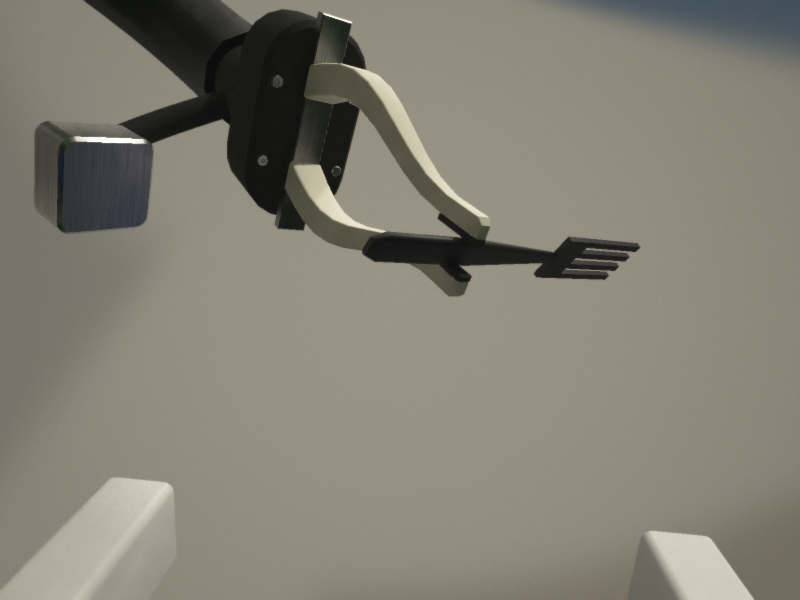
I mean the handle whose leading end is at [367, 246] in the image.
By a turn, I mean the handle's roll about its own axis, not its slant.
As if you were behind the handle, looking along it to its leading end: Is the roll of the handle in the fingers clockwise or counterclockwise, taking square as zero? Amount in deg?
counterclockwise, 22 deg

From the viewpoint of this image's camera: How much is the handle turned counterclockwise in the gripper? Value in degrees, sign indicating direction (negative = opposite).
-22

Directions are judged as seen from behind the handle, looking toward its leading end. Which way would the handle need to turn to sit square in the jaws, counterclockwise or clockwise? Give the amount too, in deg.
clockwise, 22 deg
